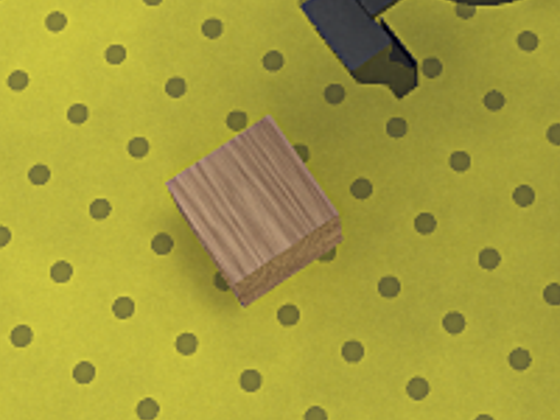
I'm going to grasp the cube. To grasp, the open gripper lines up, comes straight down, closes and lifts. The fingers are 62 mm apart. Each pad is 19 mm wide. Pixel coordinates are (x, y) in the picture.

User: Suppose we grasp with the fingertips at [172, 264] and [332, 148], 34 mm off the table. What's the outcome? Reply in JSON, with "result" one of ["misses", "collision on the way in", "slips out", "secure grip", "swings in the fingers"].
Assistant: {"result": "secure grip"}
